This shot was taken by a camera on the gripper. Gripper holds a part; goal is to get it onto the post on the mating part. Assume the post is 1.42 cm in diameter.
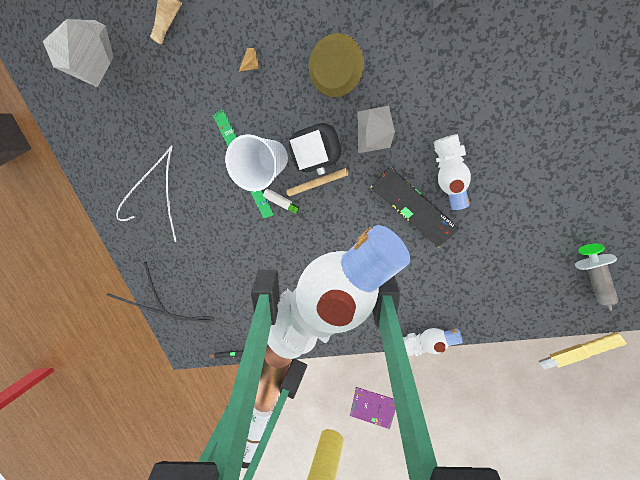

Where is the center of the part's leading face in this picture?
(286, 334)
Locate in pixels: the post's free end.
(278, 355)
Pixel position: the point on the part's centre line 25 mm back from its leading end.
(314, 310)
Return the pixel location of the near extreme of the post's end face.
(274, 367)
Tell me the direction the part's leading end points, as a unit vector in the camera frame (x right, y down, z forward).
[-0.55, 0.59, 0.58]
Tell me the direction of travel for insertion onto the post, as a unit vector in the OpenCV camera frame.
[-0.25, 0.79, 0.56]
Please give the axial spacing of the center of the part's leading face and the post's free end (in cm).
1.48
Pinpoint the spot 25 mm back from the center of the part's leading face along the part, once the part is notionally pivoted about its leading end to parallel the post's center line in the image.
(297, 299)
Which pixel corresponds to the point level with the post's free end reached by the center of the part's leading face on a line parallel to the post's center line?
(280, 352)
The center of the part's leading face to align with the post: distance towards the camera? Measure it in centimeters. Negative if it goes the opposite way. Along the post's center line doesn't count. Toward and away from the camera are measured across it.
0.16
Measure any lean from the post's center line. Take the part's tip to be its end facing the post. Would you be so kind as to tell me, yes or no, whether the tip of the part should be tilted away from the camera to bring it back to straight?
No
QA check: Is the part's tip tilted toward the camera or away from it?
The tip is tilted 4° away from the camera.
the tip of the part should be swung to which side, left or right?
right
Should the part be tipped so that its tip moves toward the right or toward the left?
Its tip should move toward the right.
